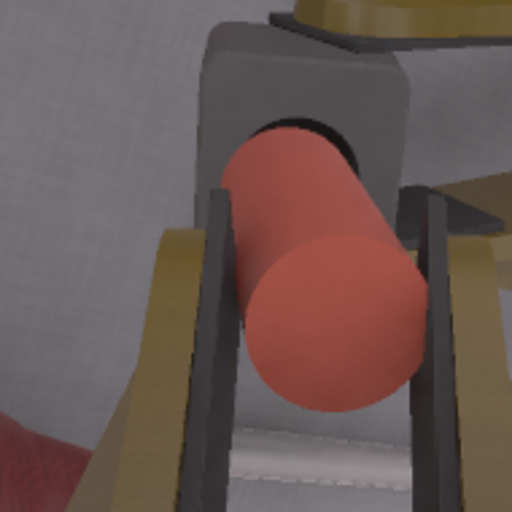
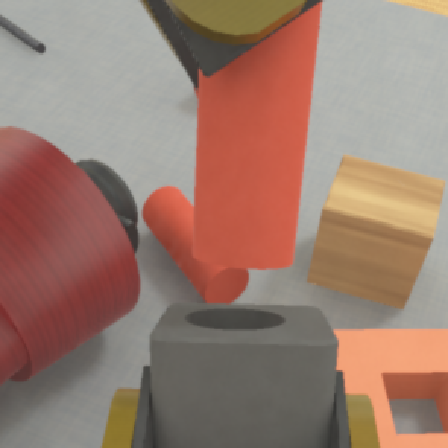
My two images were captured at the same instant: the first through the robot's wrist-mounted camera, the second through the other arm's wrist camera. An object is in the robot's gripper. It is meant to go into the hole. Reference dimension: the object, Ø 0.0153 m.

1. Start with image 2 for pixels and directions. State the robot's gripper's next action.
Swing the object's back end 3° left and 4° to the far side, pivoting on its tip. Shift the object 1 mm left and 1 mm to the near side. Then guide it straight in.
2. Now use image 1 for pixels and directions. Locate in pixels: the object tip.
(287, 193)
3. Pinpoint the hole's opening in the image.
(296, 179)
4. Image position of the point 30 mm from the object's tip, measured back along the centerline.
(323, 284)
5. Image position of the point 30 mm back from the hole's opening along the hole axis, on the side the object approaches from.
(307, 273)
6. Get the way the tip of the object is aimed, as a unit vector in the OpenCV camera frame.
[-0.16, -0.36, 0.92]
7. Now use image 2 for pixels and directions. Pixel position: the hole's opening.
(235, 318)
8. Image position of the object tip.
(242, 257)
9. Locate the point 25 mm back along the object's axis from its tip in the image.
(257, 64)
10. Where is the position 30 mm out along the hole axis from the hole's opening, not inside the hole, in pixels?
(239, 97)
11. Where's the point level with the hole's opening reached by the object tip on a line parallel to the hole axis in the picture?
(241, 316)
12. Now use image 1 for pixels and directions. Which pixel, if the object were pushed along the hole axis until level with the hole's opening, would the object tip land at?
(285, 170)
